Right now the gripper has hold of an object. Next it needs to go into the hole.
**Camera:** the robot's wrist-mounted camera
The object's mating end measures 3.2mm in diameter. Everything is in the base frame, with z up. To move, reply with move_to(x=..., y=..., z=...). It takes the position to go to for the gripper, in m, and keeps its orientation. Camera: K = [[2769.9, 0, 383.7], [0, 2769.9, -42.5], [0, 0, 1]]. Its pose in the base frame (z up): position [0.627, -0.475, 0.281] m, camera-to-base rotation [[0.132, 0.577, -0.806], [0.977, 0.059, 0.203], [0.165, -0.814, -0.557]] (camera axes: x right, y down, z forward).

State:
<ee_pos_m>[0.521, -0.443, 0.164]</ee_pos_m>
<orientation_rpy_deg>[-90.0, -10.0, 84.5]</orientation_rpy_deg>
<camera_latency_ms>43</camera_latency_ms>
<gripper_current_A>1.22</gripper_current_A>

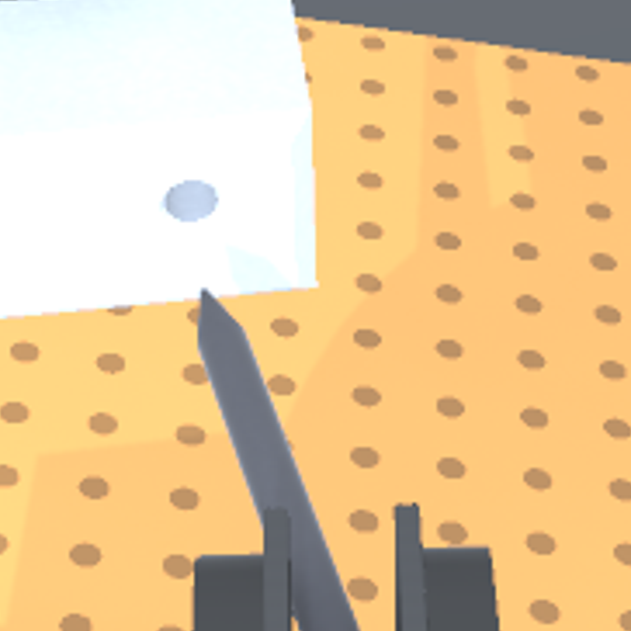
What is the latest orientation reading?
[-90.0, -10.0, 84.5]

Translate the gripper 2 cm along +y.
move_to(x=0.521, y=-0.423, z=0.164)

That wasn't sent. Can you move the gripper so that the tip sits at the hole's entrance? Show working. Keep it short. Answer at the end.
Now at [0.521, -0.443, 0.164]
Move by [-0.012, 0.001, -0.003]
x: 0.521 - 0.012 = 0.509
y: -0.443 + 0.001 = -0.442
z: 0.164 - 0.003 = 0.161
Answer: move_to(x=0.509, y=-0.442, z=0.161)
